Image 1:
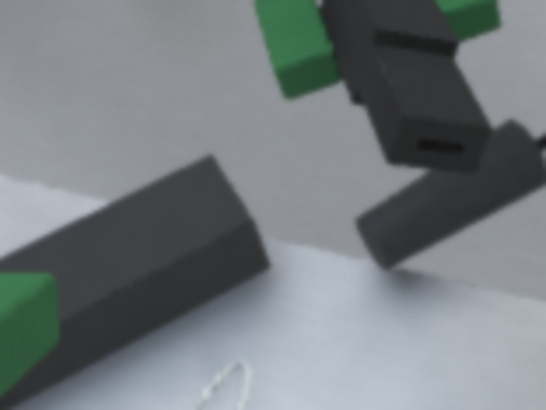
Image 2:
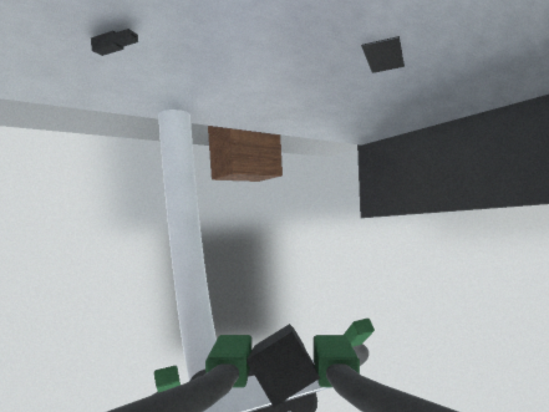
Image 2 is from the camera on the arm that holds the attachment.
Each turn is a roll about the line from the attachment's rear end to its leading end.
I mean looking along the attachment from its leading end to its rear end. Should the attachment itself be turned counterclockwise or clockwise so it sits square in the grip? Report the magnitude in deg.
31 degrees counterclockwise

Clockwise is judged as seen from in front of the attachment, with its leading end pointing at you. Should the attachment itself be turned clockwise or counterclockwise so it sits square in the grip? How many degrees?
31 degrees counterclockwise

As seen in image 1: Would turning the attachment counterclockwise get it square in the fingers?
Yes
